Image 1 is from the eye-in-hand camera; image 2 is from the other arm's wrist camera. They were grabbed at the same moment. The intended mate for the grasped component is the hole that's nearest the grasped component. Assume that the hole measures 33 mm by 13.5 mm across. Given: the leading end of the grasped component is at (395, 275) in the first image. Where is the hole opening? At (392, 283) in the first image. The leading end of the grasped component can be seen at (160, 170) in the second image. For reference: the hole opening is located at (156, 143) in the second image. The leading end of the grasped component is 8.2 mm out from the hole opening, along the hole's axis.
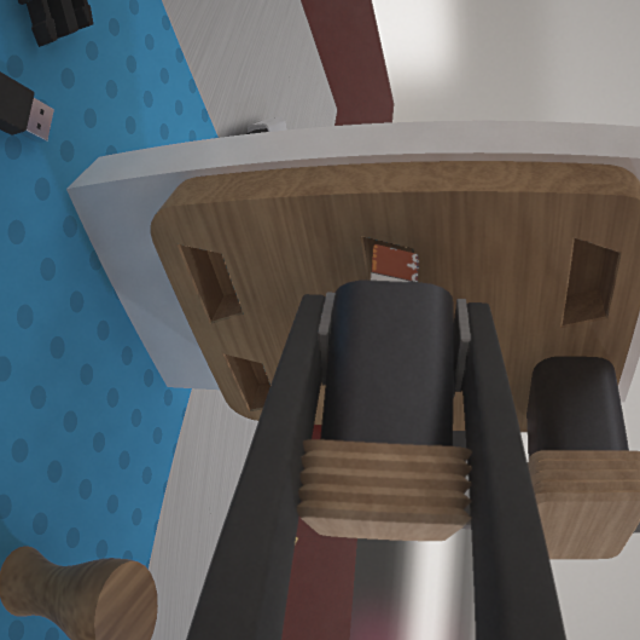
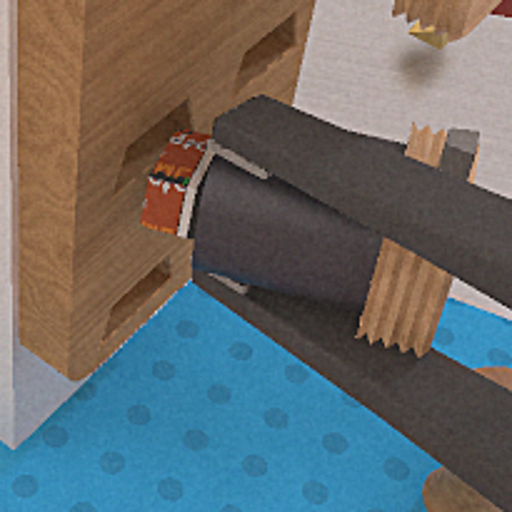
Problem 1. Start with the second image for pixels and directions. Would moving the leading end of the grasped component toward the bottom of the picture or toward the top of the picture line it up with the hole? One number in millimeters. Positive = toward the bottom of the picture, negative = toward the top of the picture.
-5.2
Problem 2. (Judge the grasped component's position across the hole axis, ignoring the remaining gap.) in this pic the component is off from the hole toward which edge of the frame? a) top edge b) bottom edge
b
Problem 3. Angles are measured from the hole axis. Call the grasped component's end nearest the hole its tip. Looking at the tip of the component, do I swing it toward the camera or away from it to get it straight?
Away
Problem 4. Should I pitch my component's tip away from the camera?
Yes.
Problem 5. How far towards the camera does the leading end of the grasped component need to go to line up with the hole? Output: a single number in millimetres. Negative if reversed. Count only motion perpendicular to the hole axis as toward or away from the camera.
-8.5
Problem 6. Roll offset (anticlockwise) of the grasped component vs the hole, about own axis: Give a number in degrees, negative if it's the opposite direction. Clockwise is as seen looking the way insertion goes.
-8
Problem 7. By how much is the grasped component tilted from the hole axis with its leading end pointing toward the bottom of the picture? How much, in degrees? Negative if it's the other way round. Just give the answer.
16
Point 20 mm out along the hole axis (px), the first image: (383, 330)
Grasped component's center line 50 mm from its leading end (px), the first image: (386, 456)
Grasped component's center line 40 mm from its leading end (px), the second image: (328, 213)
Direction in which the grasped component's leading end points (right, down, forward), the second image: [-0.94, -0.25, 0.25]
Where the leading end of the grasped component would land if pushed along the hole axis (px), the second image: (133, 154)
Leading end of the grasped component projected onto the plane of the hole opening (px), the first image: (398, 257)
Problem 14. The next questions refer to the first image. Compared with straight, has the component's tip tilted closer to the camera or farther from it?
Closer to the camera.
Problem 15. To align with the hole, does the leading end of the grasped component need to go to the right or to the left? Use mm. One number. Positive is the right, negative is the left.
-0.4
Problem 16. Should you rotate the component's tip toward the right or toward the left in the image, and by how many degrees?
Toward the right, 7°
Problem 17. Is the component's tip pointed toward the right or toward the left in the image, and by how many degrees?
Toward the left, 7°
